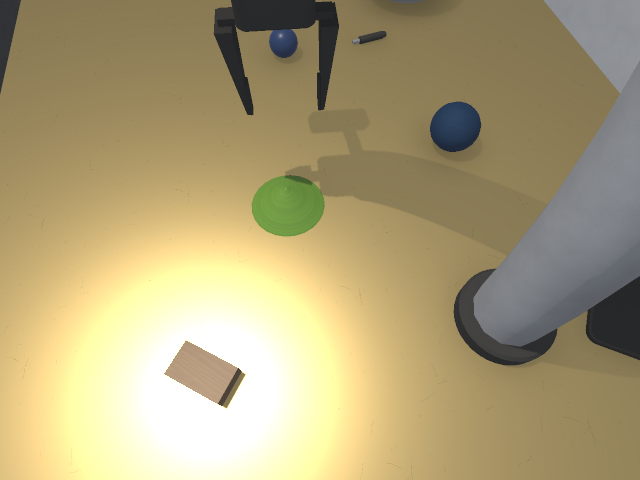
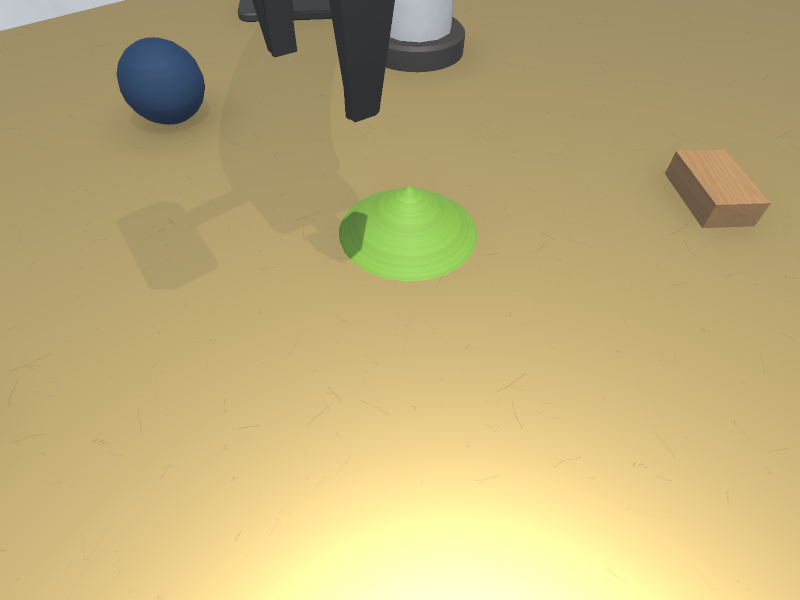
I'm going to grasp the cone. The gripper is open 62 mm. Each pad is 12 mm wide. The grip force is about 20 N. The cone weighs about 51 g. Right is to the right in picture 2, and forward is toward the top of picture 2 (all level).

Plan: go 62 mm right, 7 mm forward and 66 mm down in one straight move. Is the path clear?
Yes.
